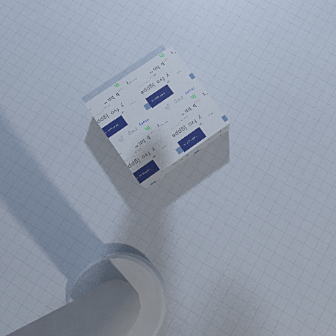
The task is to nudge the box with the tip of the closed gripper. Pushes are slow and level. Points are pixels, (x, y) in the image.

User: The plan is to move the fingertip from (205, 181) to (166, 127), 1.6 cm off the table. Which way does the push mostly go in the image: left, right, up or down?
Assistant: up

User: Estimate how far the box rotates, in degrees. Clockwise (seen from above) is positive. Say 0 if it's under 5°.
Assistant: 0
